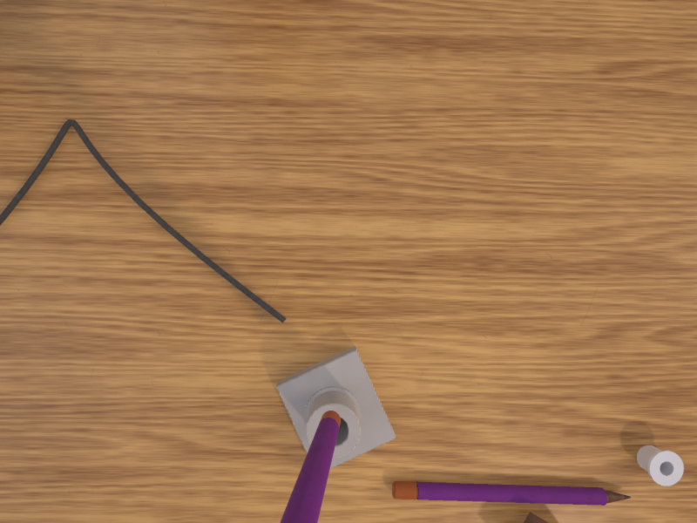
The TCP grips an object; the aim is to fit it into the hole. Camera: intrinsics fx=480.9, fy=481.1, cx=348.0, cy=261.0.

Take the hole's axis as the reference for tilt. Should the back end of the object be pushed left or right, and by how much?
Right, 5°
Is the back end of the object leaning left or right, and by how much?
Left, 5°
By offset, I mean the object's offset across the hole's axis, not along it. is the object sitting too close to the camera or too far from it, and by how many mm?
too close to the camera, 9.6 mm
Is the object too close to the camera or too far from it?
Too close
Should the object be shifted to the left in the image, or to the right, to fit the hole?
It should be shifted to the right.
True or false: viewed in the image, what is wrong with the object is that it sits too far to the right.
False
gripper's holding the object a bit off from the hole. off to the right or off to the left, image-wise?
to the left
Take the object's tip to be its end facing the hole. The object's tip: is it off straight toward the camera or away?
Away, by 4°.
